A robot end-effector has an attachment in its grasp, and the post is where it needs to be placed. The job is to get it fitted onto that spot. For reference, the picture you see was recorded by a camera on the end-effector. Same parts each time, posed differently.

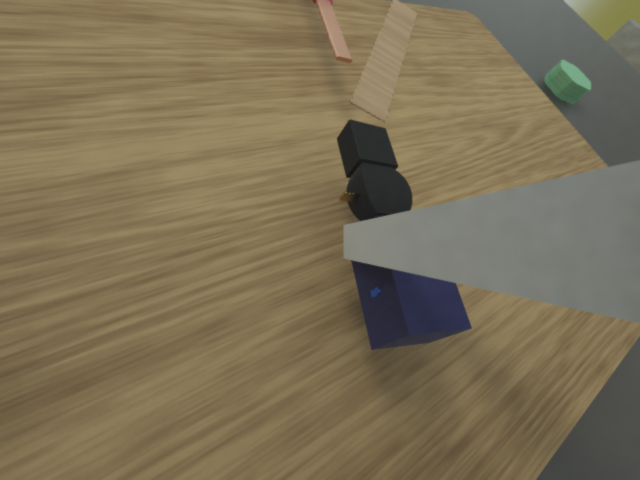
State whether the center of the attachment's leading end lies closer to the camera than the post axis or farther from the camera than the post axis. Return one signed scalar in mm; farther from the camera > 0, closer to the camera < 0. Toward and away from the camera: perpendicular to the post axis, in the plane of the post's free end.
-2.9

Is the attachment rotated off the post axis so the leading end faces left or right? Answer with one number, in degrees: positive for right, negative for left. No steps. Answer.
2.2

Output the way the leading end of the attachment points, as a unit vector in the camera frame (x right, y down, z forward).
[-0.17, -0.89, 0.43]

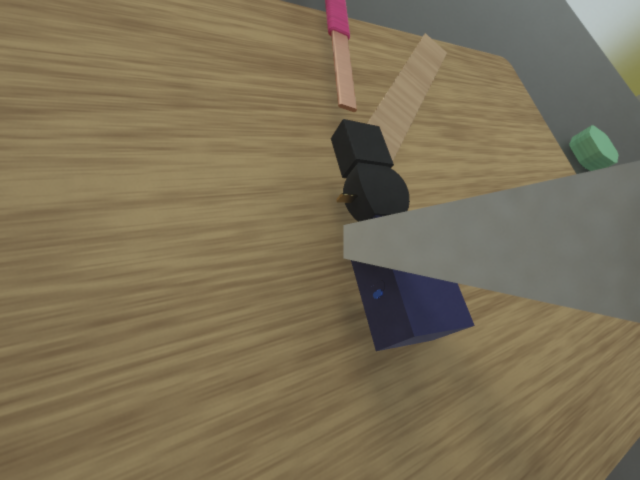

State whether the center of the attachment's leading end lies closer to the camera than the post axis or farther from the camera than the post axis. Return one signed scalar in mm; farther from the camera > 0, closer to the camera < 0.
0.5

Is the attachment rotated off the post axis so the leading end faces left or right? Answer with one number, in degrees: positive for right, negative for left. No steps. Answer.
-9.3

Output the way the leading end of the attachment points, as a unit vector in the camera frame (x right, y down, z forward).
[-0.22, -0.89, 0.40]

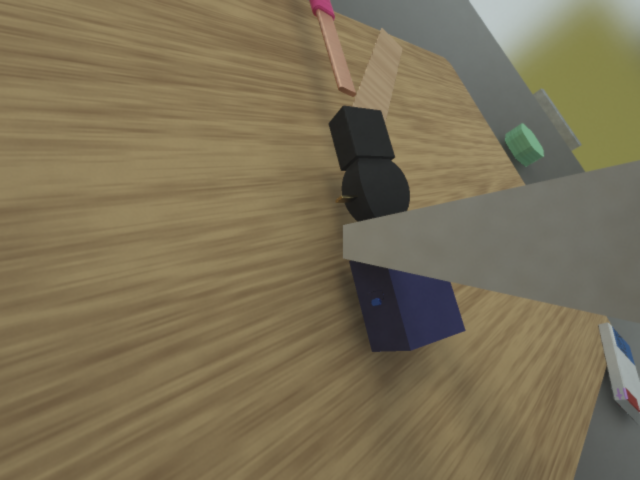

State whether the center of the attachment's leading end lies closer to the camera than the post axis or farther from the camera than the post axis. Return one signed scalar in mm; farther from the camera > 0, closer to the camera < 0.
0.0

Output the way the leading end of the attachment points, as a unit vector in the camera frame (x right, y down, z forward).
[-0.23, -0.95, 0.20]

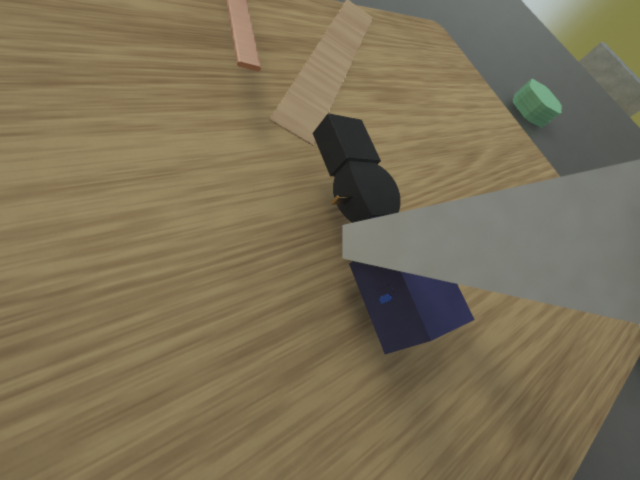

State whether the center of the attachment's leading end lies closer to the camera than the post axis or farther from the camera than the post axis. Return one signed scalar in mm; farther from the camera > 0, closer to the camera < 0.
16.3

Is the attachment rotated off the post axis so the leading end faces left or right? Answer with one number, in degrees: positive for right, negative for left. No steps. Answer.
-6.6

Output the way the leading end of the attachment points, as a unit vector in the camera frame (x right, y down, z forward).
[-0.34, -0.90, 0.29]

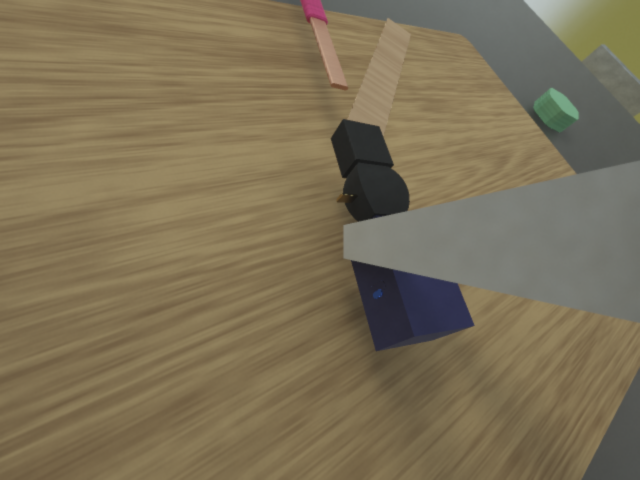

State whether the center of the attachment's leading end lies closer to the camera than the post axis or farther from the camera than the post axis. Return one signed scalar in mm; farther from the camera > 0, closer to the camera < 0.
0.0

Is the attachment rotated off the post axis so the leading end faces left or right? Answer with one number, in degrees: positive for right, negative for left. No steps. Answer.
0.0

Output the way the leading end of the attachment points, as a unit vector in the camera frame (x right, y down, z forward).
[-0.22, -0.89, 0.40]

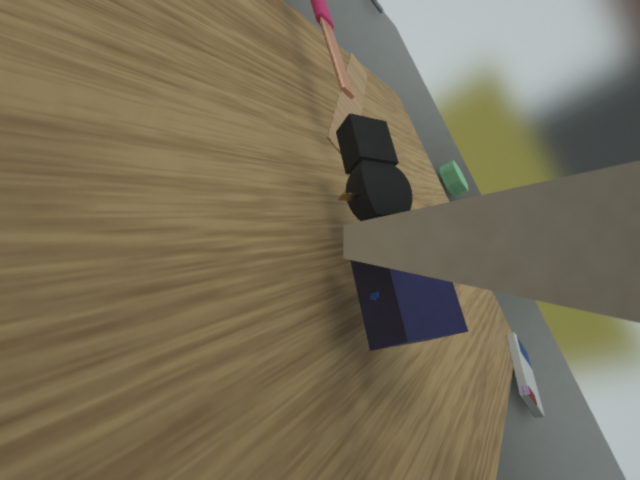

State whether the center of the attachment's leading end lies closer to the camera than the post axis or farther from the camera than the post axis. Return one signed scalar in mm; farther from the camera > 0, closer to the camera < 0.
-2.1

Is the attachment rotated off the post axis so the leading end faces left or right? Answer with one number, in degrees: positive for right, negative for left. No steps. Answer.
2.4

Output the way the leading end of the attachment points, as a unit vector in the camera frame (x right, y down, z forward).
[-0.18, -0.92, 0.34]

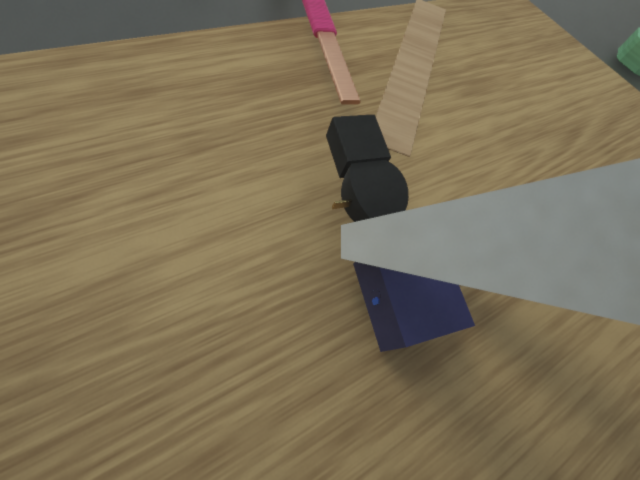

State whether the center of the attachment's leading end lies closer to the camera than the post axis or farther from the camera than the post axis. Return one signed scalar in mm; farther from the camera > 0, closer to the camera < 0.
-2.1

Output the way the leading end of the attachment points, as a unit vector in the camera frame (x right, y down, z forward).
[-0.27, -0.92, 0.30]

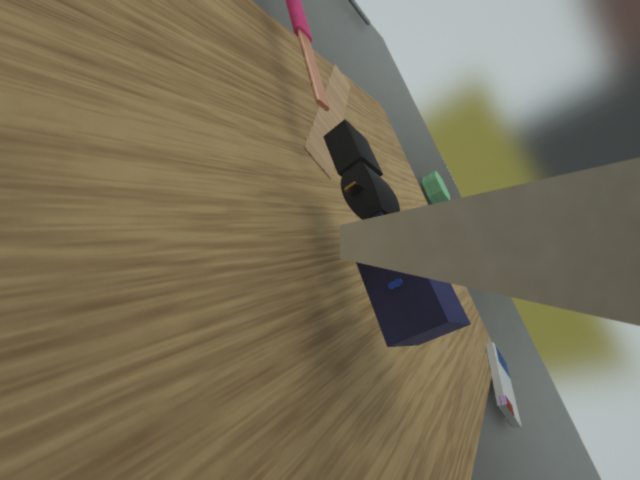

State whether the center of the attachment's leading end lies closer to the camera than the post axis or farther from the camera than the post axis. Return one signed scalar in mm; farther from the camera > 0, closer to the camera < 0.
1.2

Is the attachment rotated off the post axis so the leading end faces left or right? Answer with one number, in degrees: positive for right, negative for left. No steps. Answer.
-5.1

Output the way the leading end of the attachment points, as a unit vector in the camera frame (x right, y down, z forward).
[-0.29, -0.85, 0.45]
